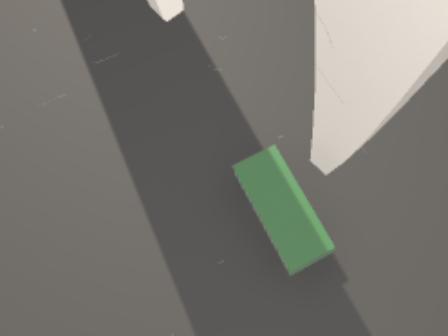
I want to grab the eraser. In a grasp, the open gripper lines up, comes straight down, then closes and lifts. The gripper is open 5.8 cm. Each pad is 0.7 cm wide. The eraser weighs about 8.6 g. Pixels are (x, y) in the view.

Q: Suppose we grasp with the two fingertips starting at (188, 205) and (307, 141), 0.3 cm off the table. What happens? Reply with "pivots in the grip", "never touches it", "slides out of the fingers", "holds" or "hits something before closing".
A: holds
